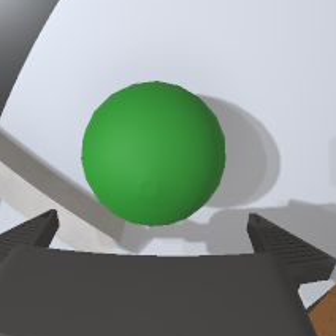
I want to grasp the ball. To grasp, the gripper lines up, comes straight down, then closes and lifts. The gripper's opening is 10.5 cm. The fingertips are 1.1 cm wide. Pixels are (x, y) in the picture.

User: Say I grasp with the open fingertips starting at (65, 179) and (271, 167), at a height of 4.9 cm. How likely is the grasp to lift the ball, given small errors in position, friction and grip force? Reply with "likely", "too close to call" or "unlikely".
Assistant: too close to call
